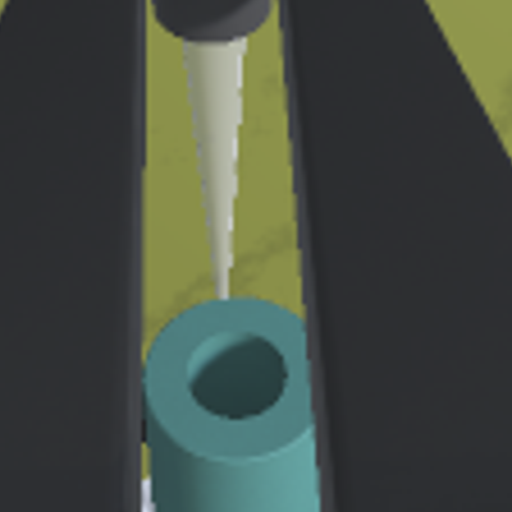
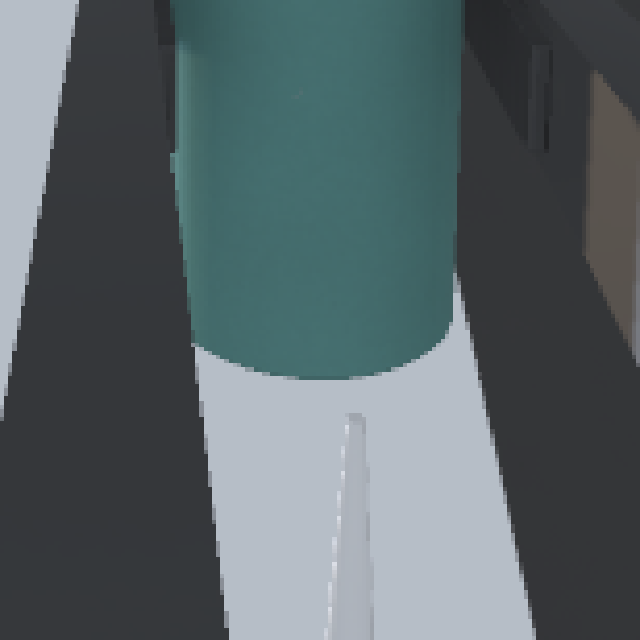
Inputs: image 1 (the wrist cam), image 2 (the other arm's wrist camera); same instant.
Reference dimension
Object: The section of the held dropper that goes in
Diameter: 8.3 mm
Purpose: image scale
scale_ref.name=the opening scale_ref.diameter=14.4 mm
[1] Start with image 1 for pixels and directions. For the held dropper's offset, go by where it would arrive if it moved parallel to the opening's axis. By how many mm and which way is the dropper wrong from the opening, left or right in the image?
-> 1.7 mm left

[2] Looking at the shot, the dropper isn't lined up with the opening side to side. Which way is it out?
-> Left

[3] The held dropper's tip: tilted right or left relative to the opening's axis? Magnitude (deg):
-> 0 deg

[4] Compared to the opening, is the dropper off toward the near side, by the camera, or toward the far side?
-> Toward the far side, 4.7 mm.

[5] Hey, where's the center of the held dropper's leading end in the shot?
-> x=221, y=295

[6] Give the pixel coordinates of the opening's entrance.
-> x=236, y=373

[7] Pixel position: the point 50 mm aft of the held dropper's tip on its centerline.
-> x=213, y=31

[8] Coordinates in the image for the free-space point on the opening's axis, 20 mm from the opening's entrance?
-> x=234, y=281

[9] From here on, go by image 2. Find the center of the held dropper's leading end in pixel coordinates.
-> x=355, y=418

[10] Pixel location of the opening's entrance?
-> x=304, y=299

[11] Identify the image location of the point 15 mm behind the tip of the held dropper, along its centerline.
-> x=352, y=562

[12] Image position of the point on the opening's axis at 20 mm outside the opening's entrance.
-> x=301, y=493

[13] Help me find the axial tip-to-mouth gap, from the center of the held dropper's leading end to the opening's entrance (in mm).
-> 11.2 mm

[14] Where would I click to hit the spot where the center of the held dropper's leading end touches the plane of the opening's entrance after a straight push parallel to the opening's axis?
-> x=358, y=307

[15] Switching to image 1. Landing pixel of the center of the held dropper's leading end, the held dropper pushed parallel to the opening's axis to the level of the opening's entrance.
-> x=223, y=346
